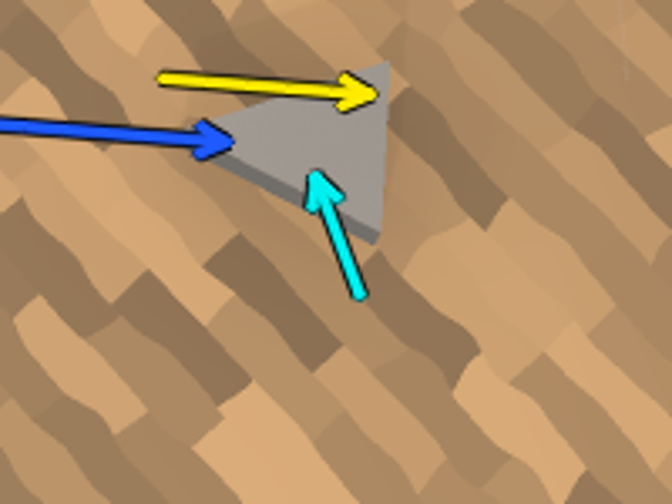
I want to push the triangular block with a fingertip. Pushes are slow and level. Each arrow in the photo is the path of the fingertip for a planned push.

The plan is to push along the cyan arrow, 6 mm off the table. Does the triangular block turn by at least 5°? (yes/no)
yes
